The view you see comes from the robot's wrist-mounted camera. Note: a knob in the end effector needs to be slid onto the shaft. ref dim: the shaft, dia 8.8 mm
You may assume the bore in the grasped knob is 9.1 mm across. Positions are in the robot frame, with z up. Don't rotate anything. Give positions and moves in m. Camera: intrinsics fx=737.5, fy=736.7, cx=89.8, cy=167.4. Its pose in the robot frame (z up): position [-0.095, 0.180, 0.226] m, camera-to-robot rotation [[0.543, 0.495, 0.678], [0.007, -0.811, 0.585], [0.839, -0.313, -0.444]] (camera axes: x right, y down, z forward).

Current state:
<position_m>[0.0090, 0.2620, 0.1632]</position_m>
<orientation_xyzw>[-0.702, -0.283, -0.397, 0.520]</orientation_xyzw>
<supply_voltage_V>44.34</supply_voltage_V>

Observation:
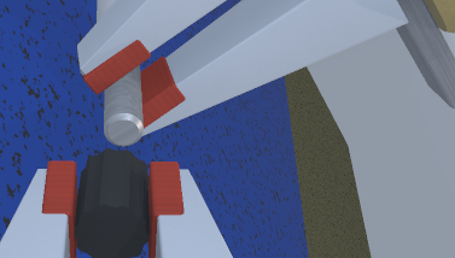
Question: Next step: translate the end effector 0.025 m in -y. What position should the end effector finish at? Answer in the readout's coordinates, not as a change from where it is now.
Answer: [0.0090, 0.2370, 0.1632]
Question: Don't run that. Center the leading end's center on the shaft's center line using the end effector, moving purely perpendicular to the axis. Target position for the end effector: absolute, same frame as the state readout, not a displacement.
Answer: [0.0079, 0.2627, 0.1659]
